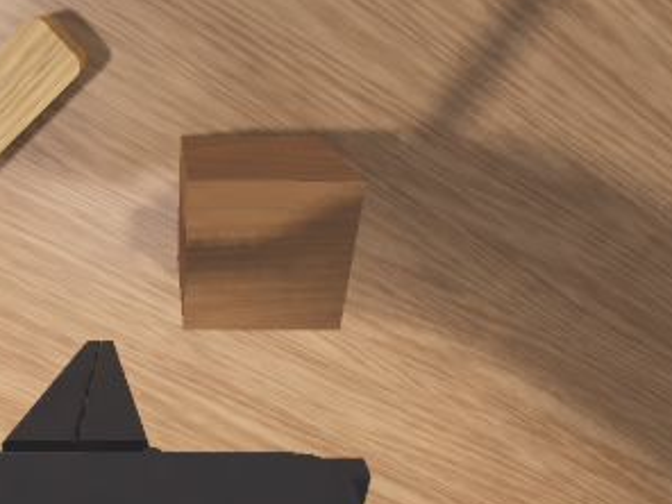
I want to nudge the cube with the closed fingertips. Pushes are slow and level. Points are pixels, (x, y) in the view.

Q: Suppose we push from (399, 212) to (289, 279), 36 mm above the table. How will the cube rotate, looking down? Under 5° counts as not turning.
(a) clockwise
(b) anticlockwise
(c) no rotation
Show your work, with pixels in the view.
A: In the view, it goes mostly left.
The center of mass is at (255, 226). Projected to the push's height, it's at (257, 232).
The push's line passes below the center of mass.
Pushing left, below the center of mass, turns it clockwise.
Answer: a
